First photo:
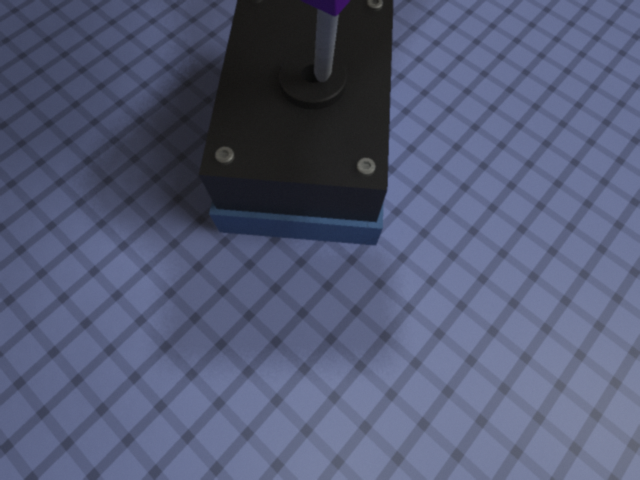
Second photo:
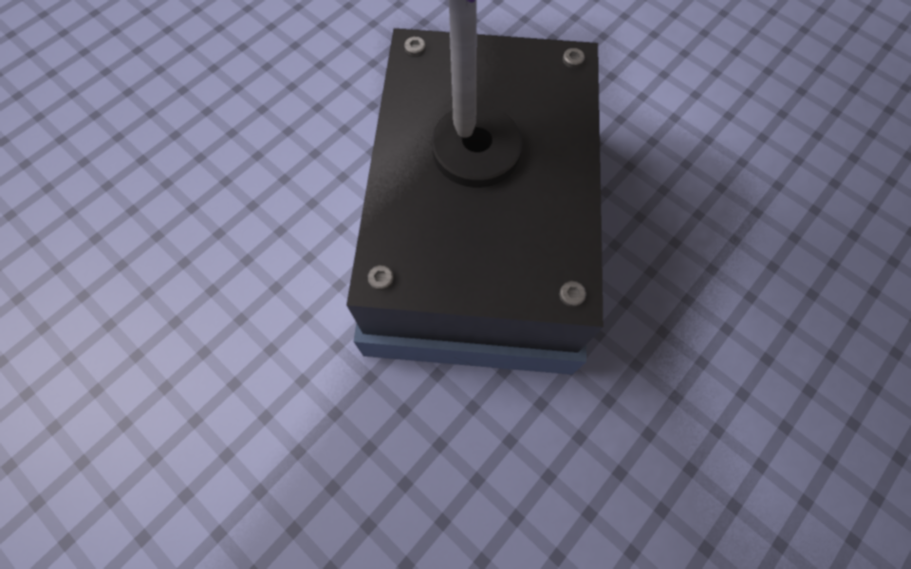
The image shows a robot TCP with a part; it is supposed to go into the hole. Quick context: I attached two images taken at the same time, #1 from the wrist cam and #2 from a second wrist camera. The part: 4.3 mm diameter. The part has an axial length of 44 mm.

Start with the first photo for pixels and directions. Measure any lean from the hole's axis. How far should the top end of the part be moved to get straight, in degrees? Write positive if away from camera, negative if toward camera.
+10.4°
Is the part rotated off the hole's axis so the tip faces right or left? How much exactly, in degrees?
Left, 2.3°
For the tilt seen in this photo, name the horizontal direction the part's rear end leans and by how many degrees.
Right, 2.3°
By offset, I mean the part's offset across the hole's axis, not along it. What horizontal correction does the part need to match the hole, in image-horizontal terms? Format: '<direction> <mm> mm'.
left 2 mm
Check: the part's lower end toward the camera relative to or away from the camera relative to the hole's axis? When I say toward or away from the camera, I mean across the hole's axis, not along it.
Toward
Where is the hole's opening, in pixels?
(312, 73)
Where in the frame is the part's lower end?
(322, 77)
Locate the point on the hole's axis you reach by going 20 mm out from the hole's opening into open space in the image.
(312, 4)
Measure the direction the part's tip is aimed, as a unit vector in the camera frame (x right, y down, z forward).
[-0.05, 0.19, 0.98]
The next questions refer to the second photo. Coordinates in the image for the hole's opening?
(477, 139)
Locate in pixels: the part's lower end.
(464, 131)
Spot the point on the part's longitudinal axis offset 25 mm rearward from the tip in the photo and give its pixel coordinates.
(462, 6)
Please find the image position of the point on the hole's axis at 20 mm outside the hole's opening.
(483, 61)
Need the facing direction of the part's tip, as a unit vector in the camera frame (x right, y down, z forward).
[0.03, 0.52, 0.85]
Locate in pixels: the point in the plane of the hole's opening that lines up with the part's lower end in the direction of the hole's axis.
(464, 133)
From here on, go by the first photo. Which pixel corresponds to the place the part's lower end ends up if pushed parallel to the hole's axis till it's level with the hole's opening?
(322, 78)
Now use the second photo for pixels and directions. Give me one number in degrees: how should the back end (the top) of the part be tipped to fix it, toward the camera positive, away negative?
+10.2°
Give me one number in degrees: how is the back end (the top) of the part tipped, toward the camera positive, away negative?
-10.2°
